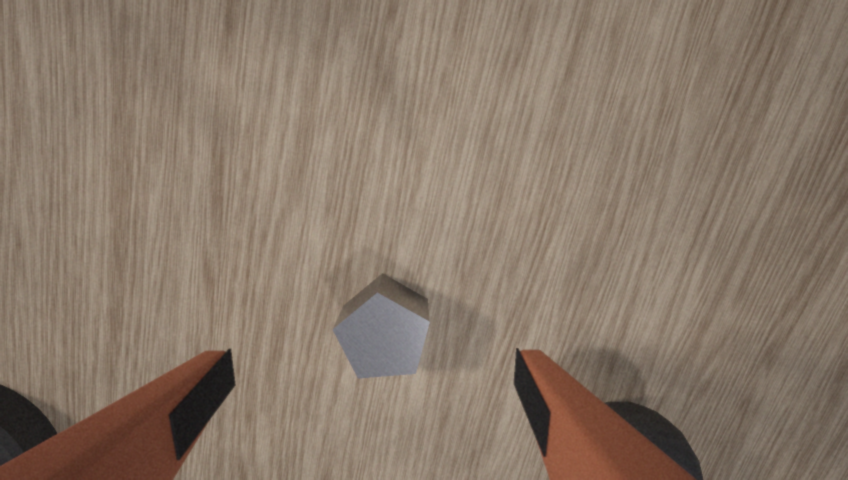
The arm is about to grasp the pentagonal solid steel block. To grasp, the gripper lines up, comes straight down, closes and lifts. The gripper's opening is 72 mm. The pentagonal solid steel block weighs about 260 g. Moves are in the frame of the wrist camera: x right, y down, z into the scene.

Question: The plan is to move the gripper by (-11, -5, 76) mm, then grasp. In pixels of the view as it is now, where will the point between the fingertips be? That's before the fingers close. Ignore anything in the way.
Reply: (371, 301)

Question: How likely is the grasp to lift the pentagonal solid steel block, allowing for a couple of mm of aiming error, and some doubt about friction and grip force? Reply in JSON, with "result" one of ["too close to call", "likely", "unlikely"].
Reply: {"result": "unlikely"}
